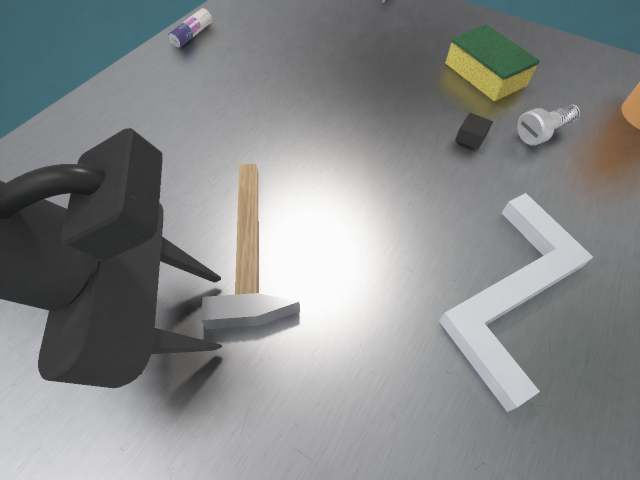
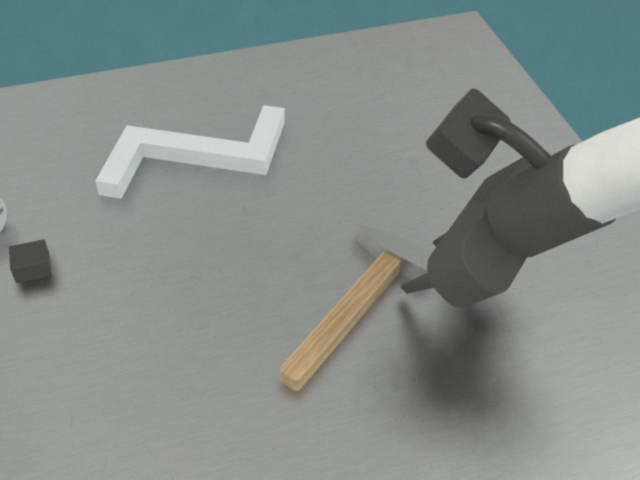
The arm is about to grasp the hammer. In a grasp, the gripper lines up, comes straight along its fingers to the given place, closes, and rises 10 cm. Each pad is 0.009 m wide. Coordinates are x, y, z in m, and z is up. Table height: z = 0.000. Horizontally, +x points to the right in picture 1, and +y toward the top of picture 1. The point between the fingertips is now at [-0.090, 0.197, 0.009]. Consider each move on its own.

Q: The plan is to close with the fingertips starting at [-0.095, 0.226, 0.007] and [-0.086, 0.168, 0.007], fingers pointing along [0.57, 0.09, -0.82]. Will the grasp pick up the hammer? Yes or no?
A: Yes

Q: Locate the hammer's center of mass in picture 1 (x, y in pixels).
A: [243, 300]

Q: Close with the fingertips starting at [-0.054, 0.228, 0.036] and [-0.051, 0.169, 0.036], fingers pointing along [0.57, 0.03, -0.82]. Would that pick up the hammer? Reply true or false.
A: false

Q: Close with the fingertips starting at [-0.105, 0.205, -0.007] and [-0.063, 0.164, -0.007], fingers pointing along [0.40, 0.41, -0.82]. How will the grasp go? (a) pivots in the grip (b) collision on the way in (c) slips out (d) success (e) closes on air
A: b

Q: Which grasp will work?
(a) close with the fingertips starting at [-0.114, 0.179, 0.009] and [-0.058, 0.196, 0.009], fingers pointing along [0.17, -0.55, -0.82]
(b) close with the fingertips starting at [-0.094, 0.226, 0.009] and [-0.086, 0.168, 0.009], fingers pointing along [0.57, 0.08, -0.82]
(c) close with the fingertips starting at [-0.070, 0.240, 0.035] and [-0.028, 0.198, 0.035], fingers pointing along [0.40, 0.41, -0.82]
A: (b)

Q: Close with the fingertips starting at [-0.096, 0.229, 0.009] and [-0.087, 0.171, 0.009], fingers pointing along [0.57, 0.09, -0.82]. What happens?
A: It's held firmly, and lifts cleanly.

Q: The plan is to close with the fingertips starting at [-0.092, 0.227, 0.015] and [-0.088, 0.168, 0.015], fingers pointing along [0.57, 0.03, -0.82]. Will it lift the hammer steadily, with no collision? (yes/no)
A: yes

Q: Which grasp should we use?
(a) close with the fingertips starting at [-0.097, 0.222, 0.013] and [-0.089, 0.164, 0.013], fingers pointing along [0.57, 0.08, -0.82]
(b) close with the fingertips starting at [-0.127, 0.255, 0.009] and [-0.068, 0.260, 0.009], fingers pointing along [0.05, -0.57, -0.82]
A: (a)
